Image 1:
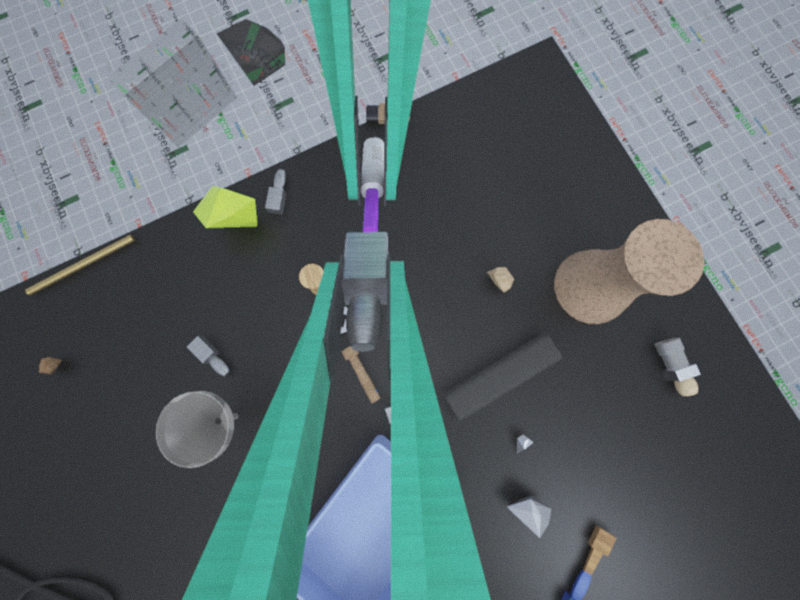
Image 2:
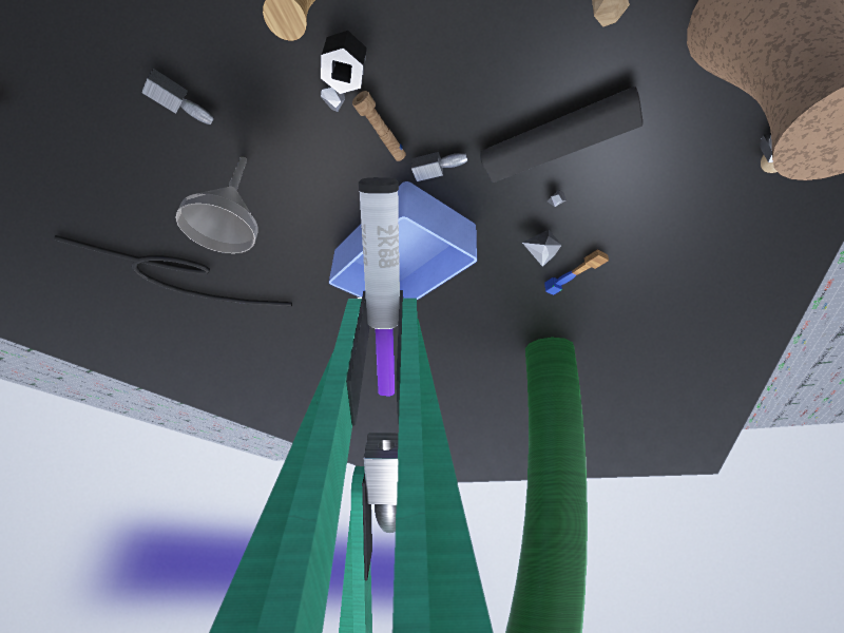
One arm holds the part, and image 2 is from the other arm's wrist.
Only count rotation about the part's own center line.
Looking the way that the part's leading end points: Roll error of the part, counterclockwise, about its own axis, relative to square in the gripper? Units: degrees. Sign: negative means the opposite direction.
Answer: 0
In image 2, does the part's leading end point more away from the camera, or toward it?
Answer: toward
